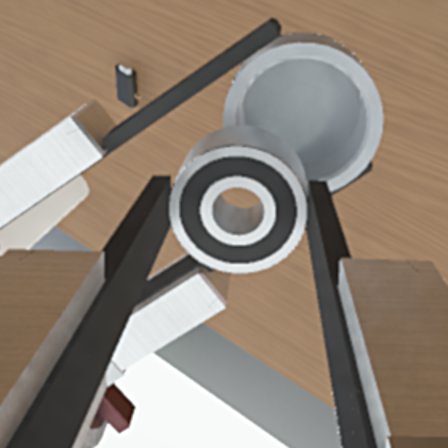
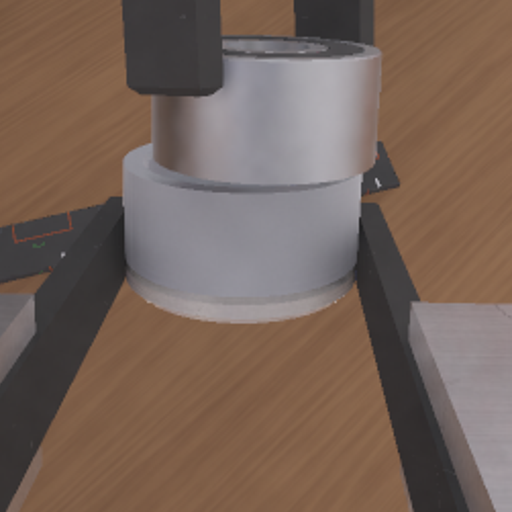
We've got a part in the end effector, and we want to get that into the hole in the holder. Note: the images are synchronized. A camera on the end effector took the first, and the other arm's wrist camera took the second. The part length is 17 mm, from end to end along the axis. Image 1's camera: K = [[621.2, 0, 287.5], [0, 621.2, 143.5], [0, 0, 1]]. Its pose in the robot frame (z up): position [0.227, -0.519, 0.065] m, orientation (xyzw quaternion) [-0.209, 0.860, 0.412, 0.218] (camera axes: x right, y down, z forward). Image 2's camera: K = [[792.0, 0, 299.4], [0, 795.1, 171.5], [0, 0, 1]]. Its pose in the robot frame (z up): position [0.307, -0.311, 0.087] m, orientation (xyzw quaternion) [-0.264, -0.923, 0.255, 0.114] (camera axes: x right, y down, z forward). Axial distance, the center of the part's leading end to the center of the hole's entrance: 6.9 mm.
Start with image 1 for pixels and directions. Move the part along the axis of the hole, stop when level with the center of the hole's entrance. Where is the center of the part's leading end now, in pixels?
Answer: [244, 177]

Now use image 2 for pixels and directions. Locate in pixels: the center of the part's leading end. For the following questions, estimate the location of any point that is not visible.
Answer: [264, 154]

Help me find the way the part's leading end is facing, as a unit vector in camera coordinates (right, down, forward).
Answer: [-0.04, 0.97, 0.26]

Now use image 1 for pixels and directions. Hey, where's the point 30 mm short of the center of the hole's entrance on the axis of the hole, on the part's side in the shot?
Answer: [305, 157]

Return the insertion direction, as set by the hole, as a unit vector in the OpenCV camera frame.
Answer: [0.00, -0.31, 0.95]

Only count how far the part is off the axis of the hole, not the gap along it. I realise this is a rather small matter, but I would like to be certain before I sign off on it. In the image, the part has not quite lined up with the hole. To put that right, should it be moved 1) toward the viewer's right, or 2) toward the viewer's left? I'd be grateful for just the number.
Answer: 1

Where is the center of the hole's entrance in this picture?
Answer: [303, 122]

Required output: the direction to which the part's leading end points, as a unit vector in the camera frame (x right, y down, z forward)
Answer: [0.00, -0.31, 0.95]

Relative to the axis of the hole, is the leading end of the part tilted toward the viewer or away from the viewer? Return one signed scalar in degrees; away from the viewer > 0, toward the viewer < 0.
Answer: 0

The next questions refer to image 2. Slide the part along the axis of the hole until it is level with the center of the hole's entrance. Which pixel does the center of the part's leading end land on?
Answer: [263, 195]

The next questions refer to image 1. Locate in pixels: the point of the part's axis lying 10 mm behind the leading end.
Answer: [240, 200]

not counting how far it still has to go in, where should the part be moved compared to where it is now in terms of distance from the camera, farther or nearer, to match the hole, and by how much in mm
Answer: nearer, 18.0 mm

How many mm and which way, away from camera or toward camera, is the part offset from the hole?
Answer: 18.0 mm away from the camera.

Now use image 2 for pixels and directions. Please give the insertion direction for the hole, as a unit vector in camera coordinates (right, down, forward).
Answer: [-0.04, 0.97, 0.26]

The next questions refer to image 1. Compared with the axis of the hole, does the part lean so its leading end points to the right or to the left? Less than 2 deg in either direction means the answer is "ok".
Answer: ok

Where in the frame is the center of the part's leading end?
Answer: [243, 186]

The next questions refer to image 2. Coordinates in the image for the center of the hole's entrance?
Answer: [244, 159]

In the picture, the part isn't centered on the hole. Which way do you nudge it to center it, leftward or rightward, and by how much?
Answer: Leftward, 3.6 mm
